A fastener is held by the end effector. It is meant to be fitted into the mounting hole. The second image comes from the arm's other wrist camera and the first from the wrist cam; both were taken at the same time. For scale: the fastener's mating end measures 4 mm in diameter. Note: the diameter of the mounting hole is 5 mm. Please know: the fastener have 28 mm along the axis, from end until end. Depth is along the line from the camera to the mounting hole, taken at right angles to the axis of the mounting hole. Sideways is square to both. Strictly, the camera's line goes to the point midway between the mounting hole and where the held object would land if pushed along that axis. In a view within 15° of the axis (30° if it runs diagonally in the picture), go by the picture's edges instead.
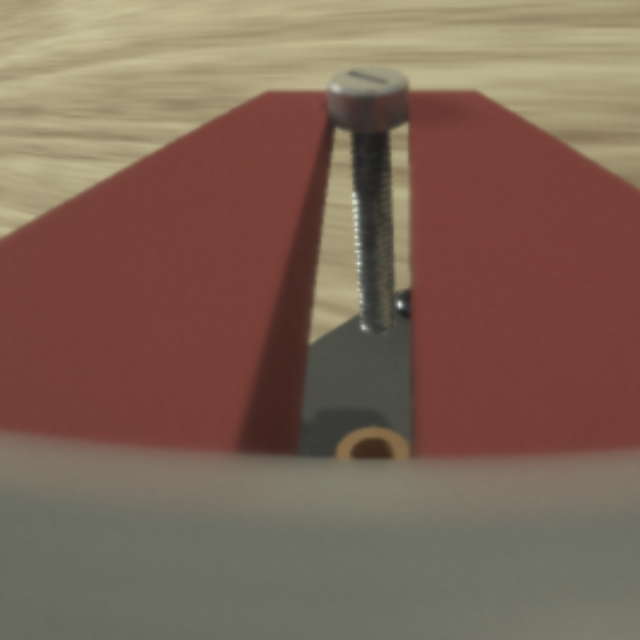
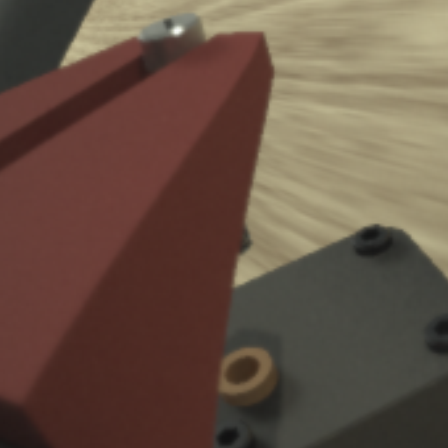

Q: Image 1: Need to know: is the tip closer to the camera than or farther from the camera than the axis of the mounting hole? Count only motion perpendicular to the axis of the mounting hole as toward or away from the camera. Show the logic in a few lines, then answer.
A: Image 1: tip at (378, 324), mounting hole at (373, 453)
Image 2: tip at (238, 248), mounting hole at (242, 370)
Let g be the gap along the axis, d the offset away from image 1's camera, and s the offset to the right in image 1
s ≈ 1.2 mm
In image 1 it looks 14.1 mm out along the axis: 0.66 g + 0.75 d - 0.01 s = 14.1
In image 2 it looks 6.3 mm across the axis (right is positive): 0.73 d + 0.69 s = 6.3
Solving: g = 12.9 mm, d = 7.5 mm
Final answer: Farther
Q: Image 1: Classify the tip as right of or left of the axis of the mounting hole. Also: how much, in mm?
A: Right, 1.2 mm
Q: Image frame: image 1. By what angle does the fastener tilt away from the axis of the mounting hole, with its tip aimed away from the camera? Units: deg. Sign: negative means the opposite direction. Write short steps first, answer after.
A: If it were straight, the fastener would be seen about 51° from end-on
It's seen about 53° from end-on
Its back end leans 53 - 51 = 2° farther from the camera, so its tip points closer to the camera
Final answer: -2
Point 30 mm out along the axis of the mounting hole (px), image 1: (361, 226)
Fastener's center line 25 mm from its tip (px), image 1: (369, 107)
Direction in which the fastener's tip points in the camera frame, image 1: [0.02, 0.92, 0.40]
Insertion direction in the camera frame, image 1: [0.01, 0.90, 0.44]
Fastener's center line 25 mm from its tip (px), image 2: (175, 49)
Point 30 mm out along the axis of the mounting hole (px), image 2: (146, 153)
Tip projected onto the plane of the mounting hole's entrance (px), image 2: (274, 330)
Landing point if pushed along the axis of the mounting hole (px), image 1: (381, 406)
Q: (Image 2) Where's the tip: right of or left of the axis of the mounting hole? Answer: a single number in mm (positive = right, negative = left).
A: +6.2
